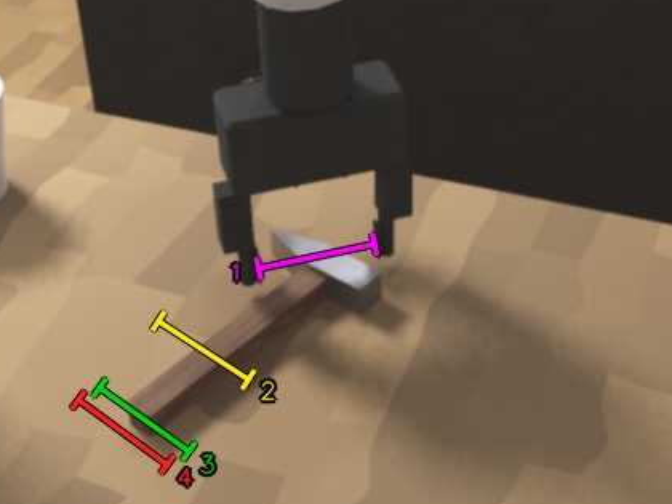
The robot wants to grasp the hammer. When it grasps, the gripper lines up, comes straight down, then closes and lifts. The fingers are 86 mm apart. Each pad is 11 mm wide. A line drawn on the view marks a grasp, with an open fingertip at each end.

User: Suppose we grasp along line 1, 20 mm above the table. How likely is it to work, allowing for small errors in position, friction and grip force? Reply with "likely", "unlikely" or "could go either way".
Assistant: likely
